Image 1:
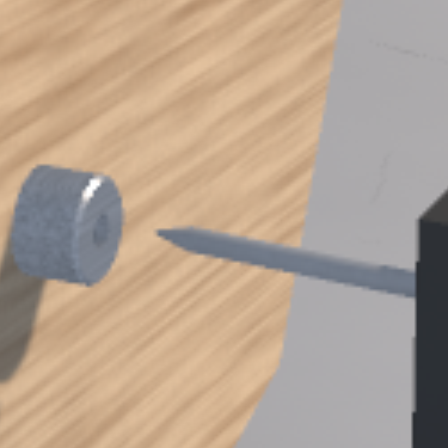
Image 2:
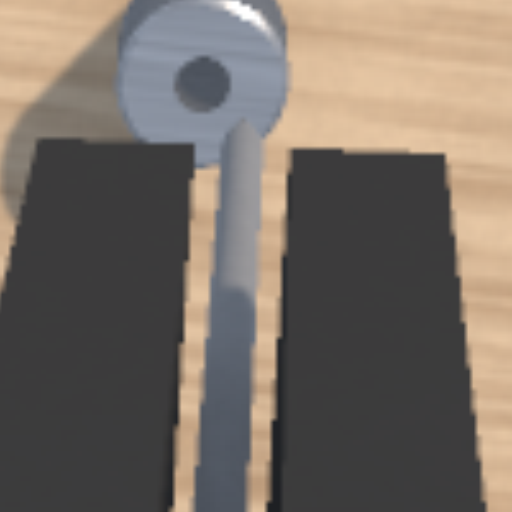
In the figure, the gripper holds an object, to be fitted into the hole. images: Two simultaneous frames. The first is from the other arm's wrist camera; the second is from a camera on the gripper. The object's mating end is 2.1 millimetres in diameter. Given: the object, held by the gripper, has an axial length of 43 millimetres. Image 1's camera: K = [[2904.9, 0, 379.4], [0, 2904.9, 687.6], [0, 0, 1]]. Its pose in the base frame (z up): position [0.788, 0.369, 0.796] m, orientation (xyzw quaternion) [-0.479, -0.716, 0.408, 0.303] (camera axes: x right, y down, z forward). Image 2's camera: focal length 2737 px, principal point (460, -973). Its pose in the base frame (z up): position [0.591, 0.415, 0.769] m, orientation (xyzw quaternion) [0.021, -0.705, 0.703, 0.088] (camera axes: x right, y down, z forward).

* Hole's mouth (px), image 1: (101, 231)
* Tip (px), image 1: (155, 232)
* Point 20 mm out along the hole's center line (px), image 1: (326, 272)
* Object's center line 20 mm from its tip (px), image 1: (378, 277)
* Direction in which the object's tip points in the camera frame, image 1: [-0.92, -0.23, 0.32]
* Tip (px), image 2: (244, 121)
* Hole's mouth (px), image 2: (202, 84)
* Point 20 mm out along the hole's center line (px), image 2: (202, 257)
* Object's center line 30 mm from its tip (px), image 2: (225, 424)
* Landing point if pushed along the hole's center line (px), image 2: (242, 90)
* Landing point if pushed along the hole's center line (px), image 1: (112, 224)
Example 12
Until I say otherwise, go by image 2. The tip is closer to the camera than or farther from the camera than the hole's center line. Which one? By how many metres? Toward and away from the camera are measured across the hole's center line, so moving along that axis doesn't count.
0.000 m
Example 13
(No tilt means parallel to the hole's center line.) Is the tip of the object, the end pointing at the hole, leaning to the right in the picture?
Yes
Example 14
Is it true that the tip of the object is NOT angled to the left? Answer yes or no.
yes
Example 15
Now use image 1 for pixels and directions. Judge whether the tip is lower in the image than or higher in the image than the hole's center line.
Higher
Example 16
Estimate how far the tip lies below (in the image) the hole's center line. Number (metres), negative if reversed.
-0.001
